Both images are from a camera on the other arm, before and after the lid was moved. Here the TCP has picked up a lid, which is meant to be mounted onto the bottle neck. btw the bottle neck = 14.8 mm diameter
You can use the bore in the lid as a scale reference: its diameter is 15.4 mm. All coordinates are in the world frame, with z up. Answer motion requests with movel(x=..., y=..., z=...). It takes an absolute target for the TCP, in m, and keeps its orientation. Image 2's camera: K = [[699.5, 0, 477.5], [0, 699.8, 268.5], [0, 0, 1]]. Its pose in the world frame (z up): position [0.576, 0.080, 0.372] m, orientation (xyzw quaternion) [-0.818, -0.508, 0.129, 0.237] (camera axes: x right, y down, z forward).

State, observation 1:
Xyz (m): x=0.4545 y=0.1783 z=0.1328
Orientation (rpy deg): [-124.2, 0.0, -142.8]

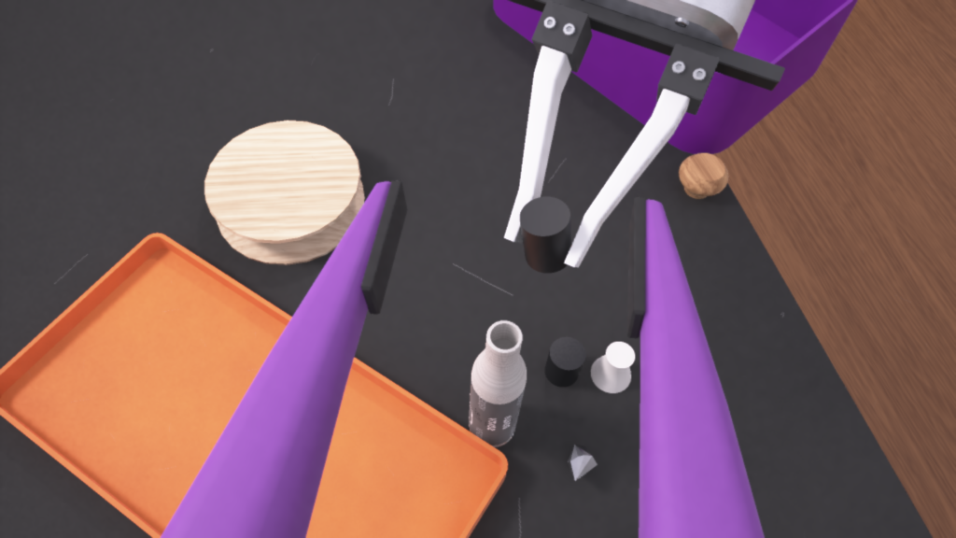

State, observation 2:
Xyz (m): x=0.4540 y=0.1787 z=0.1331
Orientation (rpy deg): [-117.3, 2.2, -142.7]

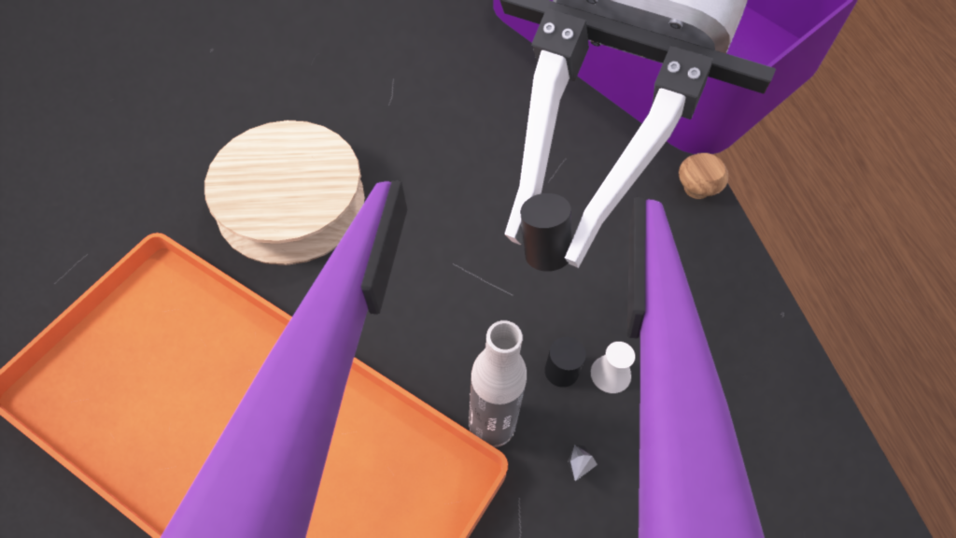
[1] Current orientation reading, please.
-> [-117.3, 2.2, -142.7]
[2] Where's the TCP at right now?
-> x=0.4540 y=0.1787 z=0.1331
